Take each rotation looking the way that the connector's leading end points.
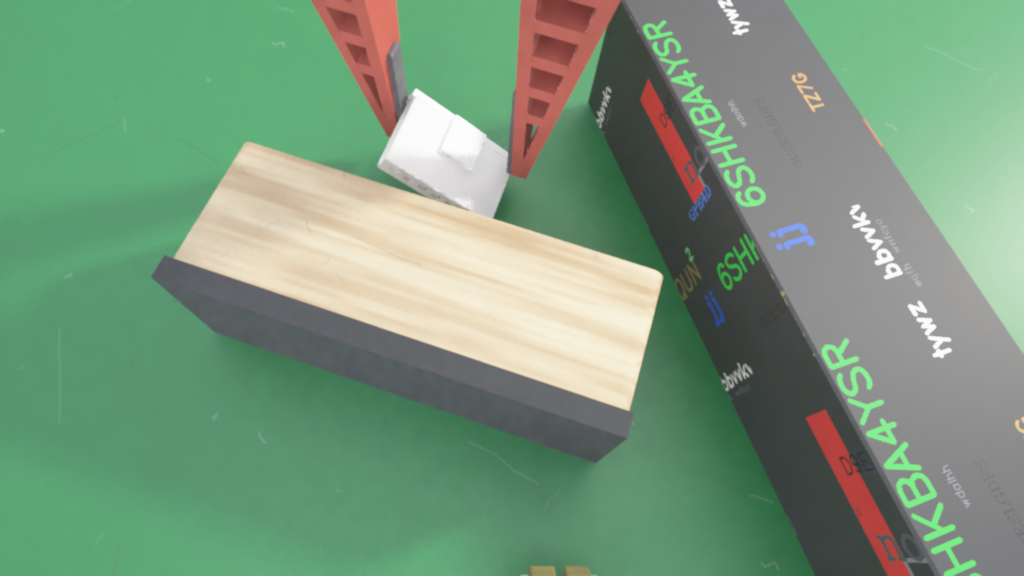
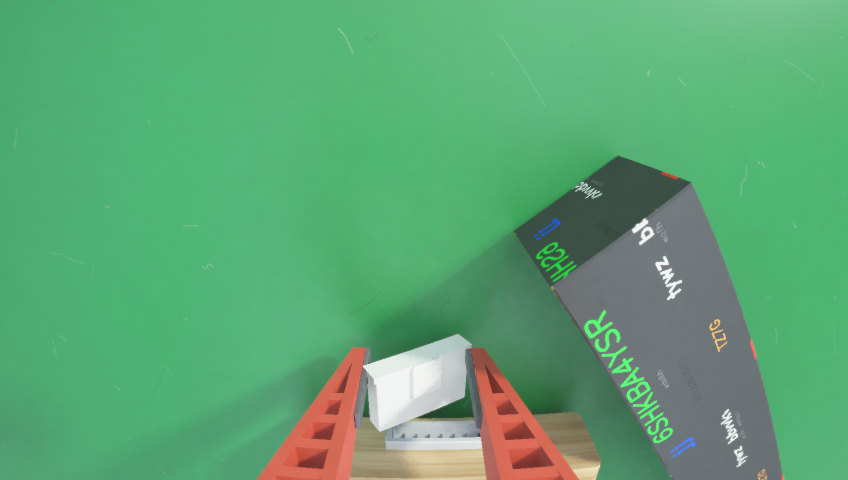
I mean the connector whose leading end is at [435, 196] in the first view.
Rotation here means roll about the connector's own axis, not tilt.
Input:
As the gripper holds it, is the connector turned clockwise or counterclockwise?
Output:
Counterclockwise
